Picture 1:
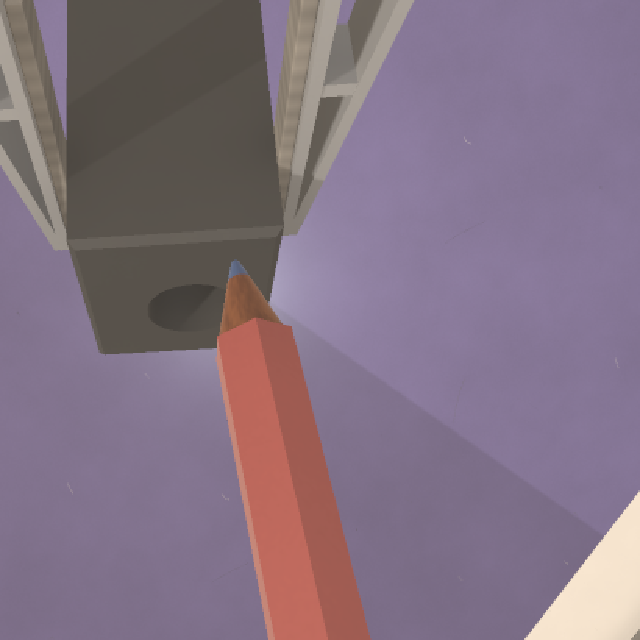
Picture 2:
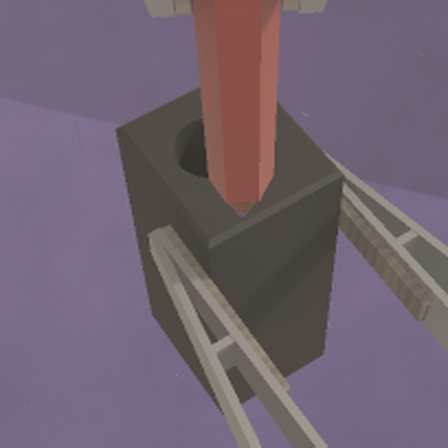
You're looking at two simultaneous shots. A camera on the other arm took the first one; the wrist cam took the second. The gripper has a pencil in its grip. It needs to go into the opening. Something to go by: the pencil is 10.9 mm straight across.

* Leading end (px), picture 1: (235, 262)
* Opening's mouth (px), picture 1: (192, 309)
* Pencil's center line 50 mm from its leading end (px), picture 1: (313, 620)
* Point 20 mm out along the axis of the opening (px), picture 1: (198, 420)
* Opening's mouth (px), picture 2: (211, 146)
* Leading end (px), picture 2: (242, 214)
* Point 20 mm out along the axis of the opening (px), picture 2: (206, 73)
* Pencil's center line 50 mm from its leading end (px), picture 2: (237, 44)
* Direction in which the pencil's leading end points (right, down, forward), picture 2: [0.02, 0.34, 0.94]
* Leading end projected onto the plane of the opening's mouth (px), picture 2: (242, 229)
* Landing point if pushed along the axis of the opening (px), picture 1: (232, 233)
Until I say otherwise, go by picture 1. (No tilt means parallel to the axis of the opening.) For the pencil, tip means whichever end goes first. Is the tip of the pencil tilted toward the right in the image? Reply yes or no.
no
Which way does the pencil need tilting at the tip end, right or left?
Right
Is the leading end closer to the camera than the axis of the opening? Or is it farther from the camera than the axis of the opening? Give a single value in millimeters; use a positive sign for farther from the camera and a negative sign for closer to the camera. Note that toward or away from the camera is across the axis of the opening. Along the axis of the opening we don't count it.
-19.5
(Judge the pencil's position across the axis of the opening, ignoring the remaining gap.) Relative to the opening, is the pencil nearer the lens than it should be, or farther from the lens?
Nearer
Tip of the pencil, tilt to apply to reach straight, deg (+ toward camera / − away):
8°
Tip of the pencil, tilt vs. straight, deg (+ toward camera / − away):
-8°
